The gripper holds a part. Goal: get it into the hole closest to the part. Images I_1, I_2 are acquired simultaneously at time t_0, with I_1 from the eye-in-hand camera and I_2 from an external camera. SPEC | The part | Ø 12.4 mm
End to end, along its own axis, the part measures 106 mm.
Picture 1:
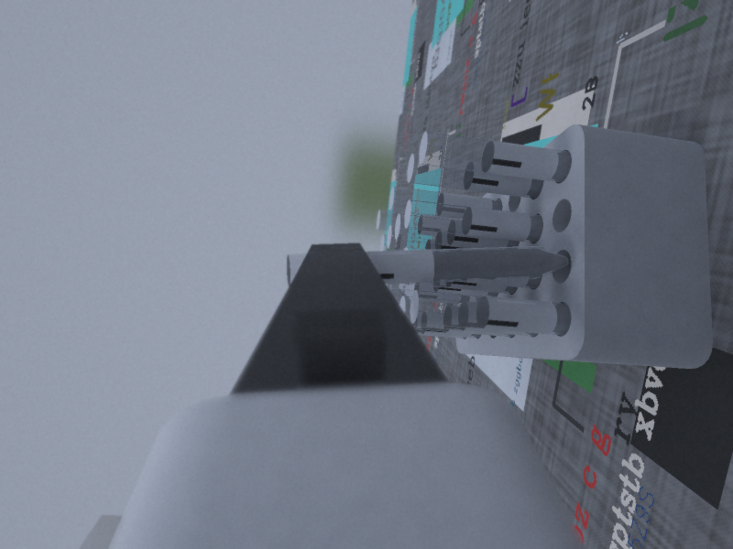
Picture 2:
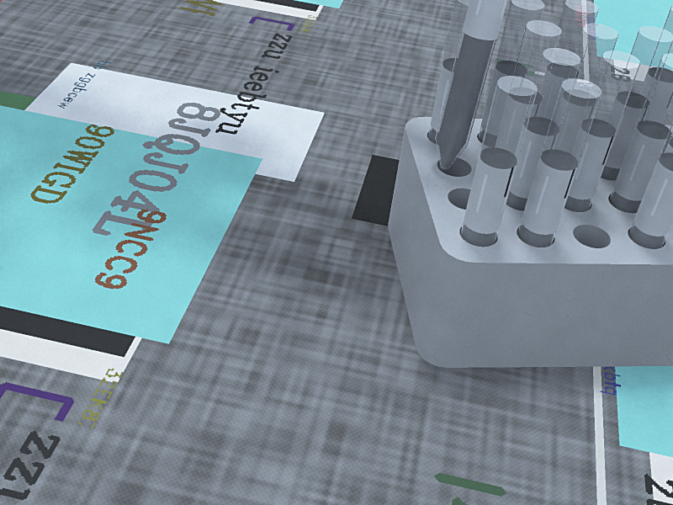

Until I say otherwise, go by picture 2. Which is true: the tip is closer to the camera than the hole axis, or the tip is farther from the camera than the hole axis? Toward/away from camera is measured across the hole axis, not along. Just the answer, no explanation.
closer

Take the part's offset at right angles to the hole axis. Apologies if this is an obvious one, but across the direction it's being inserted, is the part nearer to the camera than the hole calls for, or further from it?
nearer

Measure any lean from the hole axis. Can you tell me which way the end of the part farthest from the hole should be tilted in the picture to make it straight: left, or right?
Left

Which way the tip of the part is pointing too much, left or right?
It points too much to the left.

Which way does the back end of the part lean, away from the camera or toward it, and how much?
Away from the camera, 8 degrees.

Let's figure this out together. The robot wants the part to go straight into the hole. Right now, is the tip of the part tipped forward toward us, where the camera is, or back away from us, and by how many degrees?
Forward toward us, 8 degrees.

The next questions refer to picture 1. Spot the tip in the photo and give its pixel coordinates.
(566,261)

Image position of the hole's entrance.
(561,266)

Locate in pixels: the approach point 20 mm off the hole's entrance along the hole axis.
(513,261)

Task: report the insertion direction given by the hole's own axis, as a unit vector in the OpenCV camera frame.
[0.99, 0.09, 0.14]

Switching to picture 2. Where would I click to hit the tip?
(444,167)

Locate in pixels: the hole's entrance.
(454,166)

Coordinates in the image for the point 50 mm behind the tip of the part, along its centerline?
(477,41)

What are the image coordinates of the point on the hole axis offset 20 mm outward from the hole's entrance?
(464,121)

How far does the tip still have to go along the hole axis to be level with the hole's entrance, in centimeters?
0.0 cm

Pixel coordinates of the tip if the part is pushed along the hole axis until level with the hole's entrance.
(444,168)

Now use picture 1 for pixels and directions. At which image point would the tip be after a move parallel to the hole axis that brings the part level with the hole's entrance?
(567,261)

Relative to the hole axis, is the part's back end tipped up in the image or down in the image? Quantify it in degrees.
down, 8°

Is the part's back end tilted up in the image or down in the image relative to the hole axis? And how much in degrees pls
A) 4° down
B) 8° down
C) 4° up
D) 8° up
B
